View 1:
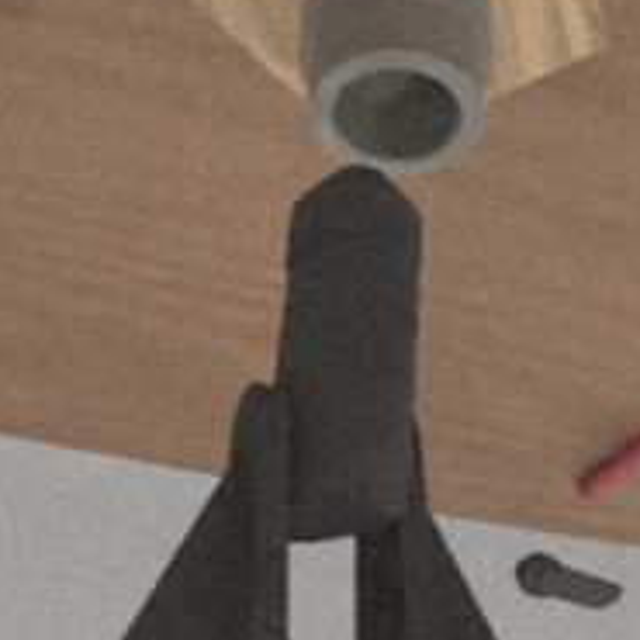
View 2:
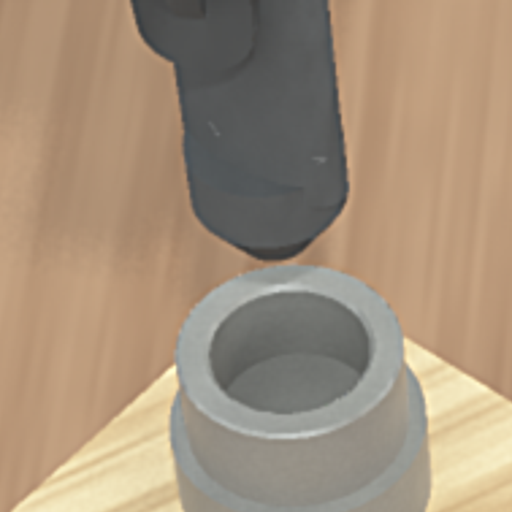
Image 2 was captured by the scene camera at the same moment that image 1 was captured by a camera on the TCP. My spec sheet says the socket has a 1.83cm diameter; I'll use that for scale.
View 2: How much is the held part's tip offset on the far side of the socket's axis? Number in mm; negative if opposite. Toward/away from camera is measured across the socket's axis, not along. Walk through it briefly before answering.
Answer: View 2: leading end at (275, 235), socket at (289, 347)
View 1: leading end at (360, 184), socket at (395, 118)
Let g be the gap along the axis, d the offset away from view 2's camera, and s the offset to the right in view 2
s ≈ 0.0 mm
In view 2 it looks 12.4 mm out along the axis: 0.66 g + 0.75 d = 12.4
In view 1 it looks -4.6 mm across the axis (right is positive): -0.99 d + 0.12 s = -4.6
Solving: g = 13.5 mm, d = 4.6 mm
Answer: 4.6

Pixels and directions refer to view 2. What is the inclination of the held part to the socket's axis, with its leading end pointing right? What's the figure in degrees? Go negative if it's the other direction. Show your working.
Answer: Leading end at (275, 235)
20 mm back along its center line: (258, 101)
If it were straight, that would be at (259, 105)
The difference has a component of 0.9 px left
At about 9.44 px/mm, that's 0.9 / 9.44 = 0.1 mm
Its back end leans asin(0.1 / 20) = 0° that way
Answer: 0
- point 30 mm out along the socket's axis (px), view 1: (391, 285)
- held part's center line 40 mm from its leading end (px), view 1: (335, 445)
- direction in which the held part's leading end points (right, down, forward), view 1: [0.09, -0.85, 0.52]
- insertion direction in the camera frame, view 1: [0.06, -0.85, 0.52]
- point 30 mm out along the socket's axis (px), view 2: (266, 160)
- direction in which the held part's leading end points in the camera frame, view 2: [0.01, 0.58, 0.82]
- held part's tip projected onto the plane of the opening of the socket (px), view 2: (285, 317)
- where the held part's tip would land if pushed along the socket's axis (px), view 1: (363, 115)
